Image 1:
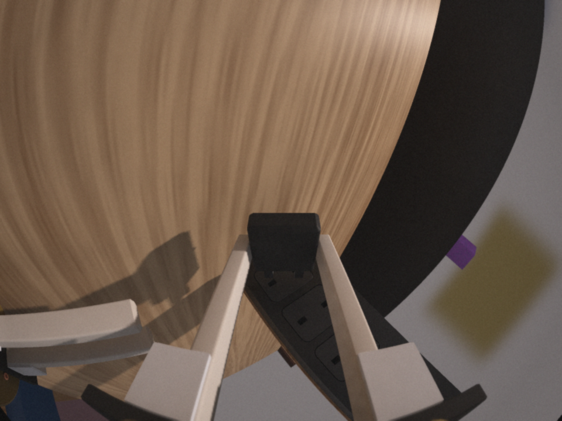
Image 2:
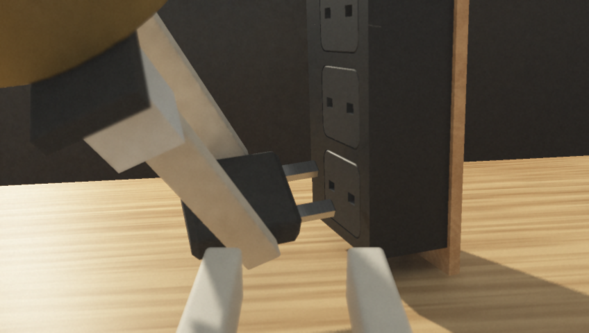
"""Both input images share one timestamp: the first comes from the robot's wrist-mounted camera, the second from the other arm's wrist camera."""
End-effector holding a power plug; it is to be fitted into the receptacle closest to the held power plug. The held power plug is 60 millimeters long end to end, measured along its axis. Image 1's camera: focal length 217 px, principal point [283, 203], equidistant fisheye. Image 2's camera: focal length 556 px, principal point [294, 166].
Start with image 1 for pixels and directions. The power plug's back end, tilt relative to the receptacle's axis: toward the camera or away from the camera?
Away

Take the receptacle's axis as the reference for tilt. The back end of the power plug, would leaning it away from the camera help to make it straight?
No

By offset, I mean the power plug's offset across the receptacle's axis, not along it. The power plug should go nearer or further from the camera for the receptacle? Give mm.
Further, 5 mm.

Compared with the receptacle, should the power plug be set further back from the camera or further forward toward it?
Further back

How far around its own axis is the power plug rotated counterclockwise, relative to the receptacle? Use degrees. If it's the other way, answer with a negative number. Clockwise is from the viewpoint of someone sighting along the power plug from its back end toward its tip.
-35.6
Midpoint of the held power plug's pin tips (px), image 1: [283, 276]
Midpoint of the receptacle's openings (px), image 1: [283, 275]
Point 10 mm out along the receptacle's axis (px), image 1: [283, 269]
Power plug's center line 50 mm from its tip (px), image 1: [283, 231]
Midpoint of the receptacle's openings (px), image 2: [341, 192]
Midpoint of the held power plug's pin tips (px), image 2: [324, 187]
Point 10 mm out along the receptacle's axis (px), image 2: [319, 194]
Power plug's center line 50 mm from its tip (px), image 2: [208, 207]
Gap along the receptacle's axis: 8 mm
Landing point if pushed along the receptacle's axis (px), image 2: [343, 184]
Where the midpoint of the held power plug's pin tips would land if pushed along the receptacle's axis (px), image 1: [283, 281]

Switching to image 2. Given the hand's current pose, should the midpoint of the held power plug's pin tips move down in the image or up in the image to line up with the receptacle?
Down

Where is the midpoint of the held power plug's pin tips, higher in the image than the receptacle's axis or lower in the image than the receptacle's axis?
Higher

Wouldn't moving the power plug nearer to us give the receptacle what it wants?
No

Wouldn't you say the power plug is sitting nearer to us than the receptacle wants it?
Yes
